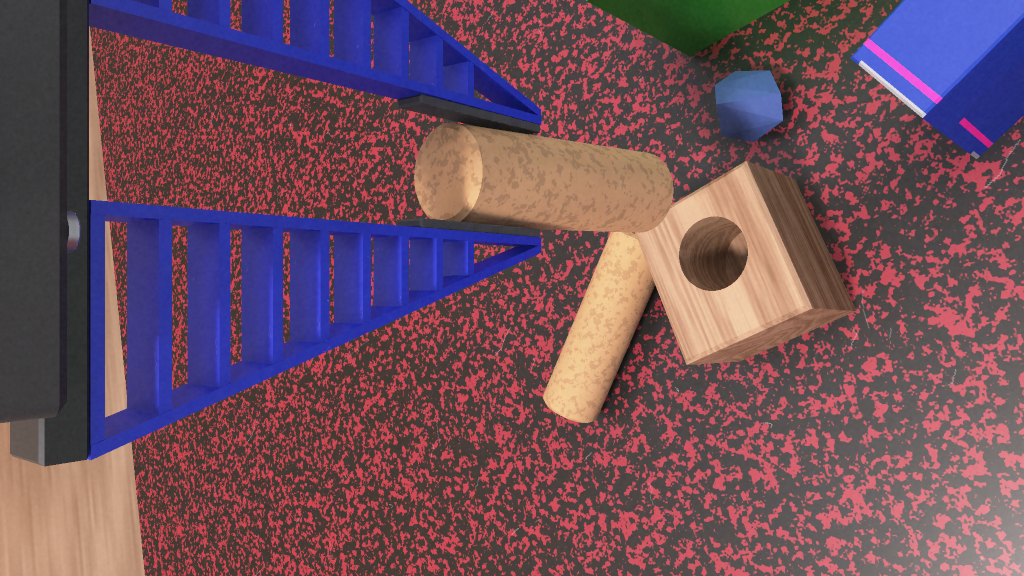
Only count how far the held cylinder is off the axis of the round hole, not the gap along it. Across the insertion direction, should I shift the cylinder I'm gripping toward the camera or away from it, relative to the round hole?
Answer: I should shift it toward the camera.
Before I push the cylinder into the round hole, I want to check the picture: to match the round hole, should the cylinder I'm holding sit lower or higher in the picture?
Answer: lower
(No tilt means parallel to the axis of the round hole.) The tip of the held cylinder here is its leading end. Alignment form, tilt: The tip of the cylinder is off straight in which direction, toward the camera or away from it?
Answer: The tip is off straight by 3° toward the camera.
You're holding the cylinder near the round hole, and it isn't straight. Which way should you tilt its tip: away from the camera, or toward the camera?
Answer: away
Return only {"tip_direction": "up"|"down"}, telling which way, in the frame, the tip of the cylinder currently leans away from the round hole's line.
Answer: {"tip_direction": "up"}
